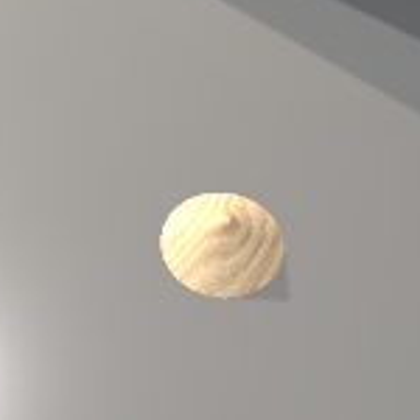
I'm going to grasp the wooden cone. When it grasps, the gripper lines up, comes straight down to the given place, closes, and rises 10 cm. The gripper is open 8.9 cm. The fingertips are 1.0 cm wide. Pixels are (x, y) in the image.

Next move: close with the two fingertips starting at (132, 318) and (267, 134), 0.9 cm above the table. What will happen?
It slips out of the fingers as they lift.
